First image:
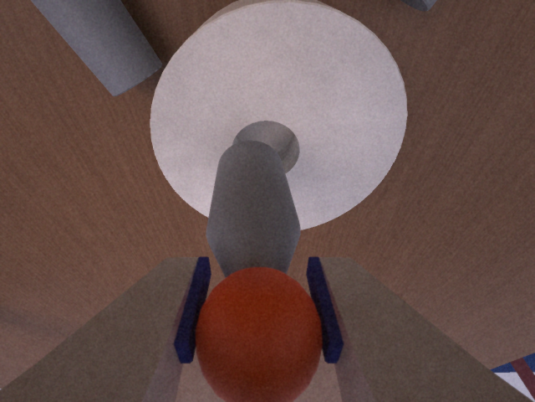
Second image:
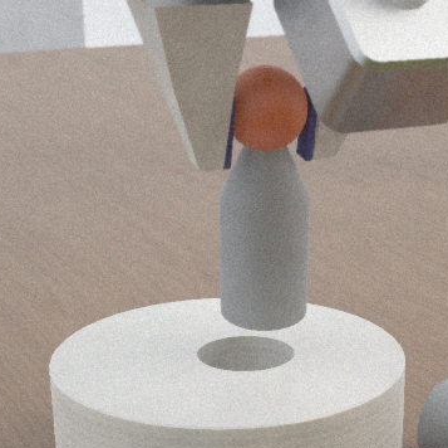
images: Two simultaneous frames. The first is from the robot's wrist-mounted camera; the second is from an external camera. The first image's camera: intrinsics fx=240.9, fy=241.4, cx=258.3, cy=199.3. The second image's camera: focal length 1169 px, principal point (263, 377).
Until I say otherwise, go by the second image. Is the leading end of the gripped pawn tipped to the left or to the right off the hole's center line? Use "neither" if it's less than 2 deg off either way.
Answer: neither
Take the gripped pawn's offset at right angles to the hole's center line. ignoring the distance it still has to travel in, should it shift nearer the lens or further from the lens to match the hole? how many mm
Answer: nearer the lens, 3.0 mm
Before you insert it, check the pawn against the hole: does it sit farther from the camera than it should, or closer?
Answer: Farther
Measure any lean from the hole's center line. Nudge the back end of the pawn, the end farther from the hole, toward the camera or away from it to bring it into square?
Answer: Away from it
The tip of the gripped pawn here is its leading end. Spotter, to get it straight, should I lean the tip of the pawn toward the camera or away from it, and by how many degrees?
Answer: Toward the camera, 8°
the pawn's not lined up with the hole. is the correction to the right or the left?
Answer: to the left
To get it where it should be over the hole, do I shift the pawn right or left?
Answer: left
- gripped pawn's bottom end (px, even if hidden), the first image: (250, 170)
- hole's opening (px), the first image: (265, 153)
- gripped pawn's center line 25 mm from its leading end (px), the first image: (252, 210)
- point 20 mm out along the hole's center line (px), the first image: (266, 183)
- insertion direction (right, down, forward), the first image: [-0.01, -0.69, 0.73]
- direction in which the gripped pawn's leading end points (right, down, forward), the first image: [-0.05, -0.58, 0.81]
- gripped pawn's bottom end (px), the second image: (263, 311)
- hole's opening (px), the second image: (245, 353)
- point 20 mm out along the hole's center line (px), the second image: (244, 288)
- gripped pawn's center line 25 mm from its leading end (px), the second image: (264, 233)
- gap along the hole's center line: 0.0119 m
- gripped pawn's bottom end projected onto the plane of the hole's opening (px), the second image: (263, 349)
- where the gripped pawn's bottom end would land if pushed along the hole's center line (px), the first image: (250, 154)
